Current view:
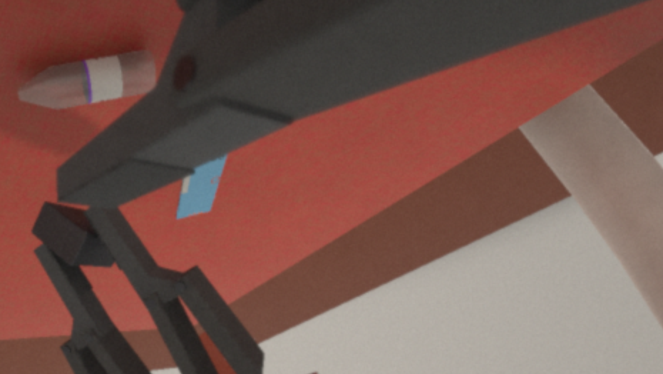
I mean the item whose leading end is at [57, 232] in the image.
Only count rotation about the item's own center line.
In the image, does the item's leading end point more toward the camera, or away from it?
toward
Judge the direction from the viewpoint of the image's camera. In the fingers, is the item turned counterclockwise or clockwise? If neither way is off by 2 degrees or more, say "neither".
counterclockwise
